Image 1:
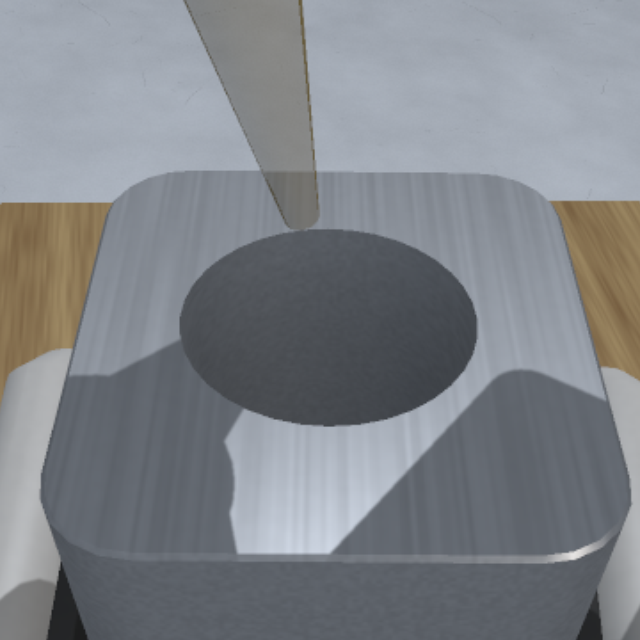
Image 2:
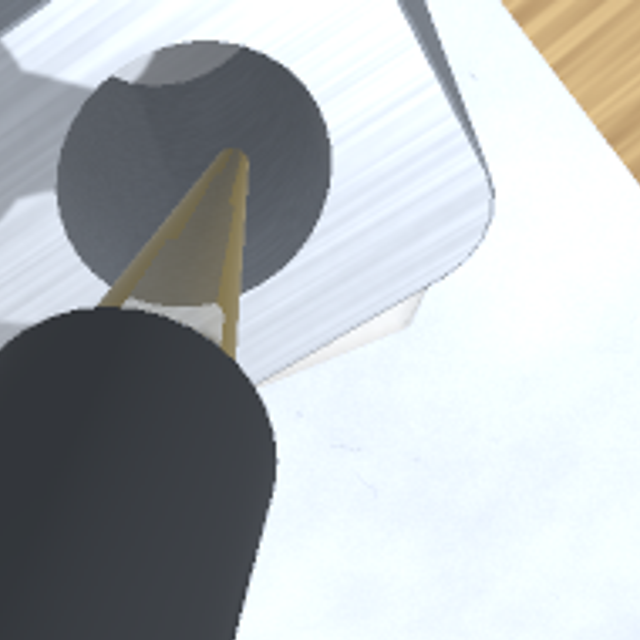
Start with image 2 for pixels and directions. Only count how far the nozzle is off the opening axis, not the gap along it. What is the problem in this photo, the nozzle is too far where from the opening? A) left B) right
B

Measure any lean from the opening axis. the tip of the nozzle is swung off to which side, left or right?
right

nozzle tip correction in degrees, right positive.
-12.0

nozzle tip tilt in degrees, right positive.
12.0

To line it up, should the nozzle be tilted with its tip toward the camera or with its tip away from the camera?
Tilt it 6.8° with its tip toward the camera.

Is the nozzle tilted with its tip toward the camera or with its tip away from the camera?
It's tilted 6.8° with its tip away from the camera.

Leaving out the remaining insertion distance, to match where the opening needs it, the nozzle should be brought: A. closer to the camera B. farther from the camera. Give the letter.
B

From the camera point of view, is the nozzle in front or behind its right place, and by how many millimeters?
In front, 3 mm

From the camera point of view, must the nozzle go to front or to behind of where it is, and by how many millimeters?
To behind, 3 mm
